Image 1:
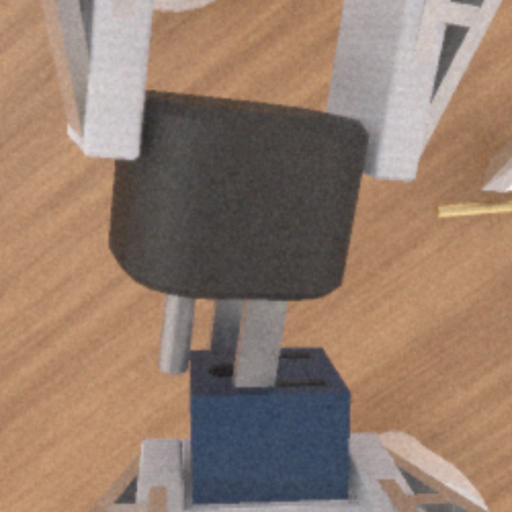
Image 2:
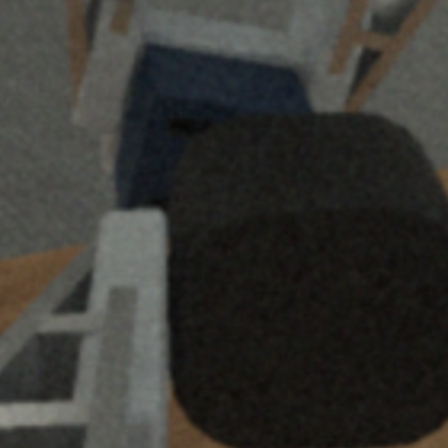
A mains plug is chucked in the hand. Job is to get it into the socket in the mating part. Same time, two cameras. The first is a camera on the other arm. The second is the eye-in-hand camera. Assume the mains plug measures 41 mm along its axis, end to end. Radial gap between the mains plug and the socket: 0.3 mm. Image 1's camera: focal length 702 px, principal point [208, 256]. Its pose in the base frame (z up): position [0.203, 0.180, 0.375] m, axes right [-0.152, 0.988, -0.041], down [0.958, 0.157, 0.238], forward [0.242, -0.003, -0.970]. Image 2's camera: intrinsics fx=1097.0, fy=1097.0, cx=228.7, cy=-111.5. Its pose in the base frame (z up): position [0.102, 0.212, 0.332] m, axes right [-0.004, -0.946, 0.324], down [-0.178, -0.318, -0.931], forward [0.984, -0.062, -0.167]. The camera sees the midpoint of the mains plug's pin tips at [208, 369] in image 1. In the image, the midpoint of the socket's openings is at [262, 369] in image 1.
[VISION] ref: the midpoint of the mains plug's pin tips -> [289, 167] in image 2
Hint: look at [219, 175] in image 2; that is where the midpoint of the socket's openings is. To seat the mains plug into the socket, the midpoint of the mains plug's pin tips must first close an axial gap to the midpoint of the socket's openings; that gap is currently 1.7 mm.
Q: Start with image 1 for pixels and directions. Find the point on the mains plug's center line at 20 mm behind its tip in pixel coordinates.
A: [224, 246]
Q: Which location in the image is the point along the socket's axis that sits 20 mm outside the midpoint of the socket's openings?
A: [263, 248]
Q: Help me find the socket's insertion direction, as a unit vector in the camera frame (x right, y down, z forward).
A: [0.01, 0.98, 0.19]
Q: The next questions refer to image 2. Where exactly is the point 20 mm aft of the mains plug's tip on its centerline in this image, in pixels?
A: [305, 235]
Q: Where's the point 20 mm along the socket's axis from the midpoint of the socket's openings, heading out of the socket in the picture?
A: [241, 259]
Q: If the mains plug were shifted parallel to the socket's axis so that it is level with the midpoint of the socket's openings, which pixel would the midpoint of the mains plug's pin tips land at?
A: [287, 161]
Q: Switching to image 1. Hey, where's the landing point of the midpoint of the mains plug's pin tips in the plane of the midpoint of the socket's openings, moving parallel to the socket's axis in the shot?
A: [208, 379]
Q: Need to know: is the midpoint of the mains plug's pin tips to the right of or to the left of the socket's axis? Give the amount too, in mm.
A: Left, 8.7 mm
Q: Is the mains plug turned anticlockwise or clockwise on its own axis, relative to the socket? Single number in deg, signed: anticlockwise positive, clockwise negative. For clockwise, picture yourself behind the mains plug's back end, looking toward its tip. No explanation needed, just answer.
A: 15
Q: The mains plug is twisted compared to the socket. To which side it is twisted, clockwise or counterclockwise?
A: Counterclockwise
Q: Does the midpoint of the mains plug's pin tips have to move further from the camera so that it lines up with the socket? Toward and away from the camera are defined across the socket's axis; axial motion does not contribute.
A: Yes
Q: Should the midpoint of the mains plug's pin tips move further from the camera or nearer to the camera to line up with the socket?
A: Further
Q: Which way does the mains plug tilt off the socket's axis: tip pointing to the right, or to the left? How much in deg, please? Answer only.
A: Left, 8 degrees
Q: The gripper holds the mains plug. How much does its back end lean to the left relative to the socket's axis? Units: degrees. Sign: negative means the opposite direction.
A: -8
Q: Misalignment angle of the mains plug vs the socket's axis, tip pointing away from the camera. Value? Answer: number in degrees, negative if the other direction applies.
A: 4
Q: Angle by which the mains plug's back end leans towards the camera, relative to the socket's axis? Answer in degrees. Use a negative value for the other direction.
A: 4
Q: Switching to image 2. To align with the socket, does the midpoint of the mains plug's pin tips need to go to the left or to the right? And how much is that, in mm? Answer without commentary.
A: Left, 9.7 mm
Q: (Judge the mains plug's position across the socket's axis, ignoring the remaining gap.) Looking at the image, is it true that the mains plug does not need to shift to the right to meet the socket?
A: Yes
